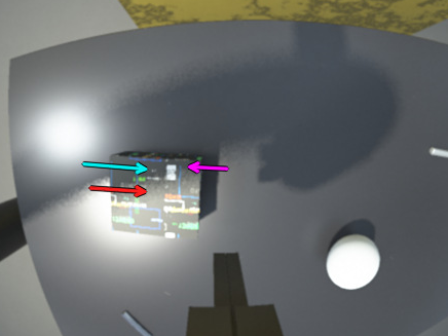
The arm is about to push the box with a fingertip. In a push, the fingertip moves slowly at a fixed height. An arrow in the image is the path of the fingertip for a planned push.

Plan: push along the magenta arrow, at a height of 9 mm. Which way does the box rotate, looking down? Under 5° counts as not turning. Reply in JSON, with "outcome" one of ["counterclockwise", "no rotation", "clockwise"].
{"outcome": "counterclockwise"}
